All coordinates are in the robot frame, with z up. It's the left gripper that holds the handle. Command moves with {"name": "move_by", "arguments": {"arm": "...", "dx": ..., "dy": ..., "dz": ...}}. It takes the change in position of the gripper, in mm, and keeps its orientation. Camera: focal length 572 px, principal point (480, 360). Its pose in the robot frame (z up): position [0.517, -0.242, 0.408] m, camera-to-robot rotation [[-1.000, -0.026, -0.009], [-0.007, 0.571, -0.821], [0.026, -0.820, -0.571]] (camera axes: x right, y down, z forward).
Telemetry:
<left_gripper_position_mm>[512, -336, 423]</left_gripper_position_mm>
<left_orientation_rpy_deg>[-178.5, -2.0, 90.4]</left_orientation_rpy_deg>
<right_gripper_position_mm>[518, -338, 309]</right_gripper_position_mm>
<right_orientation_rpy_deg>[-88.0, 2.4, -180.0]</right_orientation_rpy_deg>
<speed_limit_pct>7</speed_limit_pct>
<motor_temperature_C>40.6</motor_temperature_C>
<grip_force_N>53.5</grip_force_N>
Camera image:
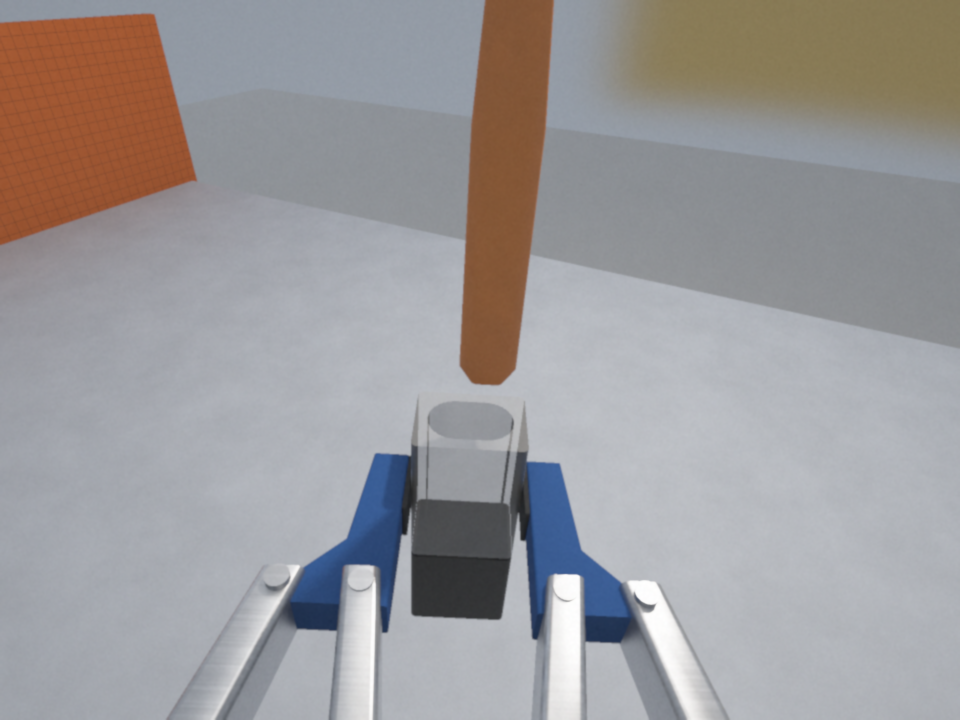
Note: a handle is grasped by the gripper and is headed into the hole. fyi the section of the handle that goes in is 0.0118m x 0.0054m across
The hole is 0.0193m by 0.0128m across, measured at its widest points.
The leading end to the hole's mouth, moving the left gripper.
{"name": "move_by", "arguments": {"arm": "left", "dx": 3, "dy": 0, "dz": -11}}
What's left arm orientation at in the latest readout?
[-178.5, -2.0, 90.4]
